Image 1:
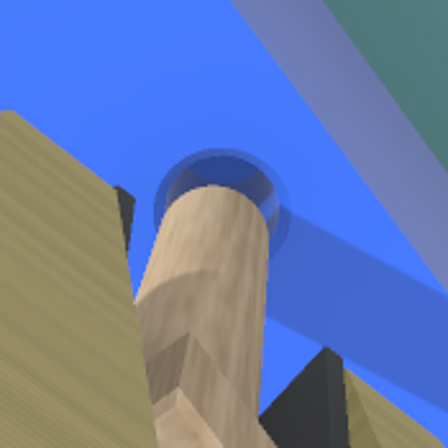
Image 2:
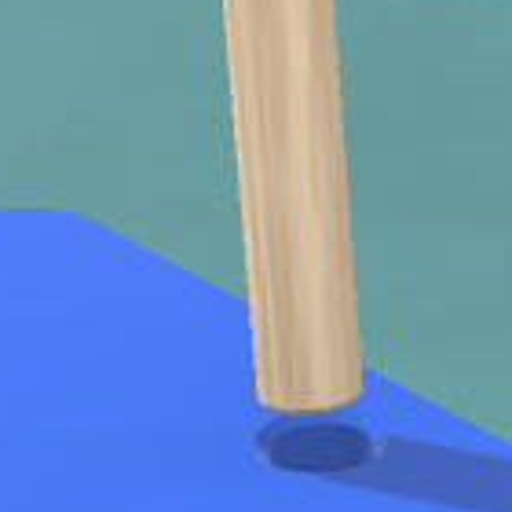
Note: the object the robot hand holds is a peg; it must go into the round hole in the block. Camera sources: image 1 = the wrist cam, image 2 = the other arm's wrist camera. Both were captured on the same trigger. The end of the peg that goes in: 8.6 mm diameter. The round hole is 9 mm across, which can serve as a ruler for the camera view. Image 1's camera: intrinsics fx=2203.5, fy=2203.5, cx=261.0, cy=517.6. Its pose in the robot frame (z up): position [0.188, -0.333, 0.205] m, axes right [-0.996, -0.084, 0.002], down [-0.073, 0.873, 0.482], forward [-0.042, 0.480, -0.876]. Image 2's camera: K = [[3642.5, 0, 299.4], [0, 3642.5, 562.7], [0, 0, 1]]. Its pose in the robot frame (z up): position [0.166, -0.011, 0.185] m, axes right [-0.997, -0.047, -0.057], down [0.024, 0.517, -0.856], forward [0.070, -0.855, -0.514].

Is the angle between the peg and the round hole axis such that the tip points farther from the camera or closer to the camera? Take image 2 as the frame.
Closer
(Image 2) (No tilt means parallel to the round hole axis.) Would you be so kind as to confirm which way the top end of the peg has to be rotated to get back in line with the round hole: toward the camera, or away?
Toward
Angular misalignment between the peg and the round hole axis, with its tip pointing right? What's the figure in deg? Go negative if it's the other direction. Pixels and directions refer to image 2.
+1
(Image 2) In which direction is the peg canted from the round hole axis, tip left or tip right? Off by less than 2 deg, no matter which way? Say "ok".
ok
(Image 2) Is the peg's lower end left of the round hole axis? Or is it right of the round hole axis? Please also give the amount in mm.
1 mm left
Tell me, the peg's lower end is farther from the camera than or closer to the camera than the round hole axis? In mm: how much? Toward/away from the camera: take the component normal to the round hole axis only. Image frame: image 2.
1 mm closer
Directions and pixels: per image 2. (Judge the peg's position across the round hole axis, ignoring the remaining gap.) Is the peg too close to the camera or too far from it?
Too close
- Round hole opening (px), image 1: (222, 213)
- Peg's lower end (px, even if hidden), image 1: (213, 239)
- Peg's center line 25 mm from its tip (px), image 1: (201, 306)
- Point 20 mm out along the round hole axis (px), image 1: (218, 315)
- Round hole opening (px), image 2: (320, 439)
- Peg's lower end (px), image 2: (310, 401)
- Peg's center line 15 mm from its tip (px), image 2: (296, 221)
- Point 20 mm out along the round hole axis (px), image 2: (306, 218)
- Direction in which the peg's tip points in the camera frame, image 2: [0.08, 0.94, 0.33]
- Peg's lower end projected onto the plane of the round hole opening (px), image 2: (313, 443)
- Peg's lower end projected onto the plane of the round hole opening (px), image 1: (214, 221)
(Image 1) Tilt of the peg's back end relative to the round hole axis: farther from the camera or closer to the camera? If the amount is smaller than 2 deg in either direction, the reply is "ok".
Closer
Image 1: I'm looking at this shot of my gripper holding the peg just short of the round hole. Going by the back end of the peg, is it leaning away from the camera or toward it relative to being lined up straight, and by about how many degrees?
Toward the camera, 11°
